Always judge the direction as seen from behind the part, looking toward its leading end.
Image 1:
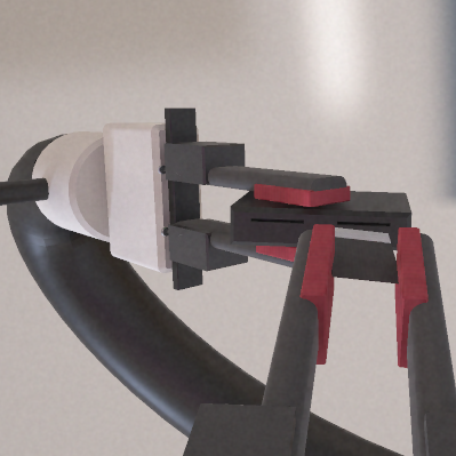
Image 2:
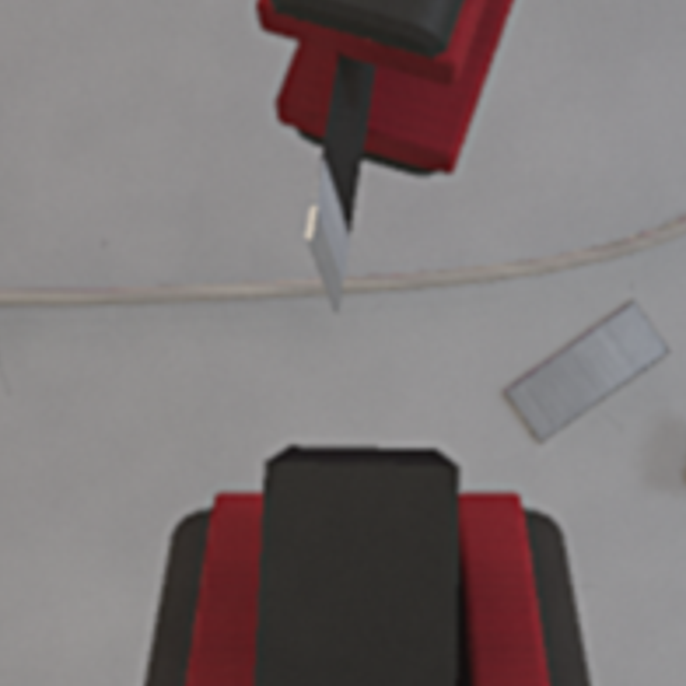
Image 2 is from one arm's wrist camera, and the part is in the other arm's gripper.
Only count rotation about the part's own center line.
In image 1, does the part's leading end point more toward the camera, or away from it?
Away
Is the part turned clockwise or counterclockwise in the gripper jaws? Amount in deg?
Clockwise, 6°
